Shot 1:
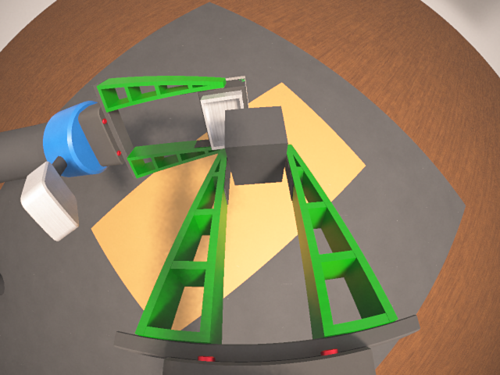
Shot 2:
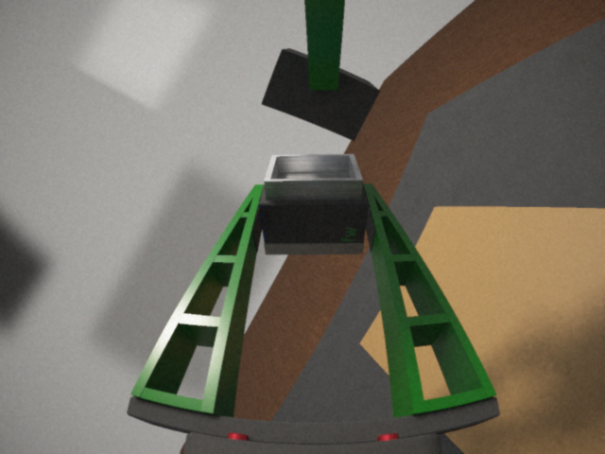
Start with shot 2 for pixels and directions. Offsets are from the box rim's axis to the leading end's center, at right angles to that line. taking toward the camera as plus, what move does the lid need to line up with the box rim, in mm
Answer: +20.2 mm
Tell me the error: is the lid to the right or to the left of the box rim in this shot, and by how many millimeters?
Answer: To the left, 1.1 millimeters
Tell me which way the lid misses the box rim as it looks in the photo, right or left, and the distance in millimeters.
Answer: Left, 1.1 millimeters
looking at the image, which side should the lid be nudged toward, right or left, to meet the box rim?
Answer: right
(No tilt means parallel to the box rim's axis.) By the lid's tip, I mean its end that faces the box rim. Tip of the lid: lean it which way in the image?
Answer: Right
